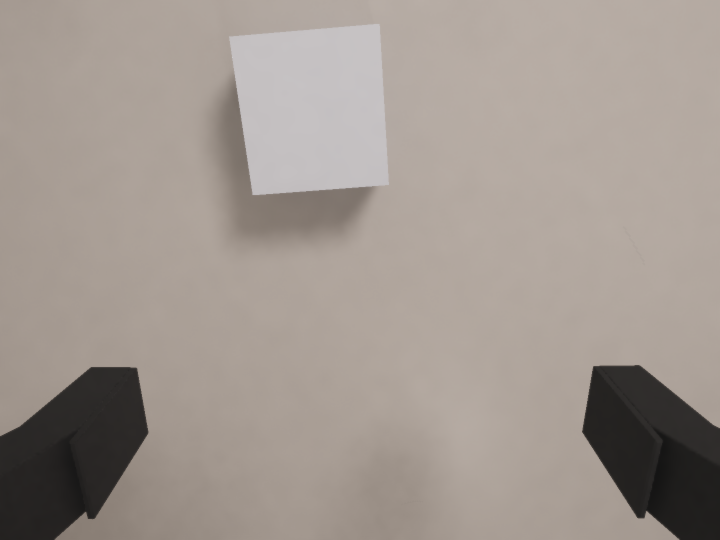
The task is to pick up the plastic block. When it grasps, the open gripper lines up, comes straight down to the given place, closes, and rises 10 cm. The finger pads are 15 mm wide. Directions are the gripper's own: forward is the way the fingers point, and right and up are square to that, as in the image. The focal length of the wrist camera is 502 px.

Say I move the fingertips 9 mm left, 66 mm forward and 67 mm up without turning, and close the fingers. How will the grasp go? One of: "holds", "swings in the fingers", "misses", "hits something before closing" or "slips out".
holds

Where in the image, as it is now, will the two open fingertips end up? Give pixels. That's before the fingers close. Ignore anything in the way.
(174, 45) and (486, 42)

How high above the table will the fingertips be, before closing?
6 mm

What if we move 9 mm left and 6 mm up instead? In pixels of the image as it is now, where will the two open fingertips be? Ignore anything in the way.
(91, 375) and (543, 373)

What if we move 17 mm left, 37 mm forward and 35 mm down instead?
(157, 430) and (455, 429)
